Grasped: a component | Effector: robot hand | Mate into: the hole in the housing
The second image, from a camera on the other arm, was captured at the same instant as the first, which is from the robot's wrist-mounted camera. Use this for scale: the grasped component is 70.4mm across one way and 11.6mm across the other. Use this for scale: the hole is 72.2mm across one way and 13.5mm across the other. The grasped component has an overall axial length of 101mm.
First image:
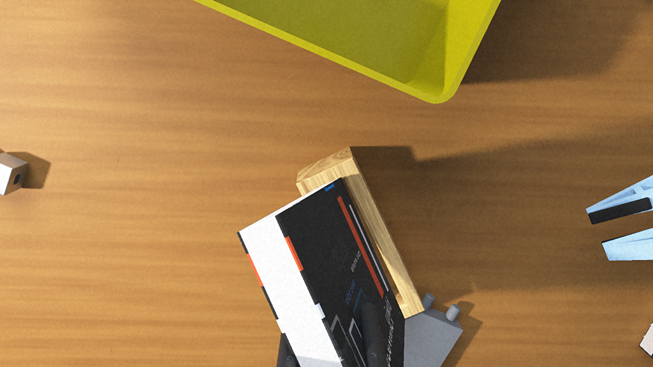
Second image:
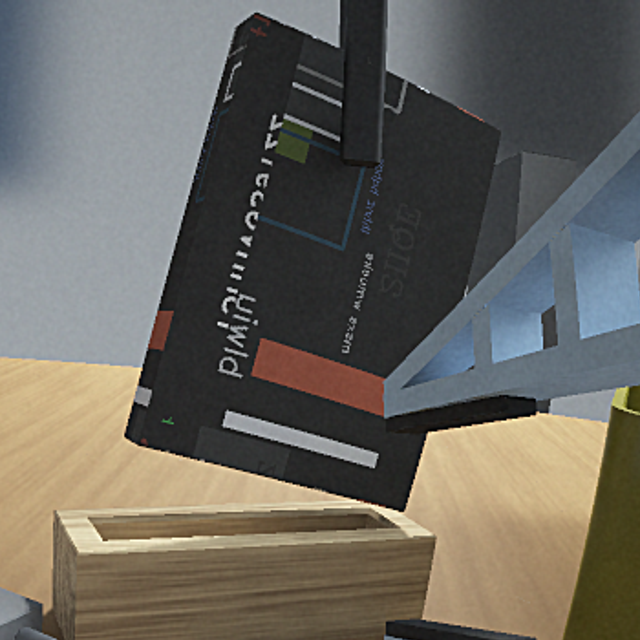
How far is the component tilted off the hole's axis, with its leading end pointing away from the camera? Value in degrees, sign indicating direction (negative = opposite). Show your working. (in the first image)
Leading end at [361, 252]
50 mm back along its center line: [346, 288]
If it were straight, that would be at [373, 313]
The difference has a component of 27.1 px toward the camera
At about 2.54 px/mm, that's 27.1 / 2.54 = 10.7 mm
Its rear end leans asin(10.7 / 50) = 12° that way, so its leading end points away from the camera
Answer: 12
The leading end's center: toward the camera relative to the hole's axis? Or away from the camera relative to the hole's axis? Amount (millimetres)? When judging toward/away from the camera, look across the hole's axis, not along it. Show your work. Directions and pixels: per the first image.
The first image: leading end at [361, 252], hole at [363, 250]
The second image: leading end at [271, 476], hole at [249, 522]
Let g be the gap along the axis, d the offset away from the first image's camera, and s the offset to the right in the first image
s ≈ -1.0 mm
In the first image it looks 0.8 mm out along the axis: 0.43 g + 0.9 d = 0.8
In the second image it looks 11.1 mm out along the axis: 0.95 g - 0.06 d - 0.31 s = 11.1
Solving: g = 11.1 mm, d = -4.4 mm
Answer: toward, 4.4 mm
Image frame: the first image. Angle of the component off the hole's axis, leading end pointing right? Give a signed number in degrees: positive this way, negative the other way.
9
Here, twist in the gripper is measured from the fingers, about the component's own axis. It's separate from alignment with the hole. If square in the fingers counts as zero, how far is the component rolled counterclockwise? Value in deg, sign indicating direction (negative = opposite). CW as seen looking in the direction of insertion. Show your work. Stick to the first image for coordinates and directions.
Across its leading end, its midline runs from [330, 182] to [392, 322]
Square in the fingers, that would run from [359, 175] to [363, 326]
So it's rolled about 23° counterclockwise
Answer: 23
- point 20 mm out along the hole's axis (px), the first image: [367, 269]
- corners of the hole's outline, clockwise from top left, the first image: [318, 191], [344, 179], [405, 304], [380, 314]
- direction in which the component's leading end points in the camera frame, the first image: [0.18, -0.10, 0.98]
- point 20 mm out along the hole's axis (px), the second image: [257, 439]
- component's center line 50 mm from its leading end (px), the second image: [327, 270]
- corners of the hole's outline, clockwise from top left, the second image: [92, 518], [368, 508], [394, 526], [105, 538]
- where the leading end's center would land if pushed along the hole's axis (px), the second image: [266, 521]
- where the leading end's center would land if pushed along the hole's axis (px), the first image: [359, 242]
